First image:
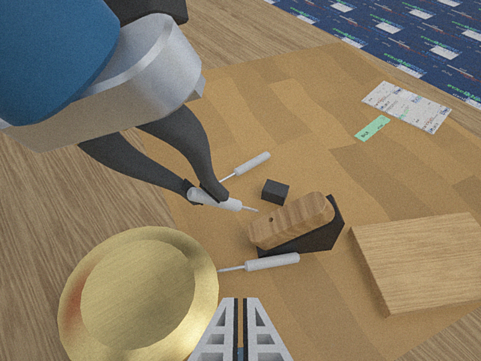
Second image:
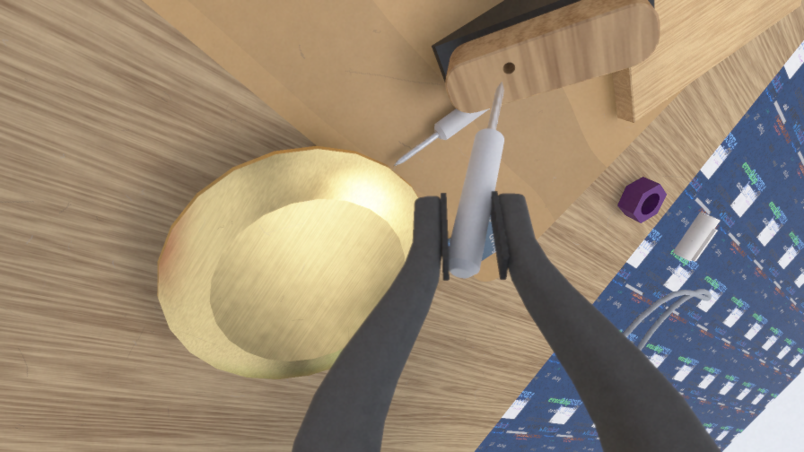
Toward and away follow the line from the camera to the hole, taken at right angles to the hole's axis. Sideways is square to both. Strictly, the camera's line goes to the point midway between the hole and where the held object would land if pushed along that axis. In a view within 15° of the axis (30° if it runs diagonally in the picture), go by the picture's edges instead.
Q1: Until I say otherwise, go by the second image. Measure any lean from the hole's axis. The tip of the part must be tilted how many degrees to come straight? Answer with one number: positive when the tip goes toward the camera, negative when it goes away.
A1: -13°

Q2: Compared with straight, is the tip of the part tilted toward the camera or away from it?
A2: The tip is tilted 13° toward the camera.

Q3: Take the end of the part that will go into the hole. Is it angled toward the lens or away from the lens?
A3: Toward the lens

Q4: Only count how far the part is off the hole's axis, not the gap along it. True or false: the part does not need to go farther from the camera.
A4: False

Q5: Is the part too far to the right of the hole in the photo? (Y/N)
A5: N

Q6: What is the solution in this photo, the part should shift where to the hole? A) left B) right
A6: B

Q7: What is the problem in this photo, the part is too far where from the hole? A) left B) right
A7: A

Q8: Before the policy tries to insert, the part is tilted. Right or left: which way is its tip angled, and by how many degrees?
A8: Right, 8 degrees

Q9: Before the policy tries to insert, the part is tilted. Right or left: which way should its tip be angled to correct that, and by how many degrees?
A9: Left, 8 degrees

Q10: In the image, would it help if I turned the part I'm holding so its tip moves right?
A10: No
